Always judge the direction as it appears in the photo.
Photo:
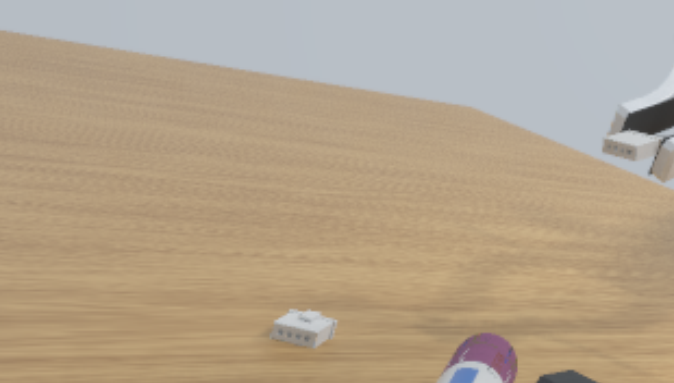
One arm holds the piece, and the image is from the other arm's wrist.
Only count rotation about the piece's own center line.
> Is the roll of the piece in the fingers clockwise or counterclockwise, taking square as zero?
Counterclockwise
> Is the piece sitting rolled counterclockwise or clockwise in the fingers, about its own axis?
Counterclockwise
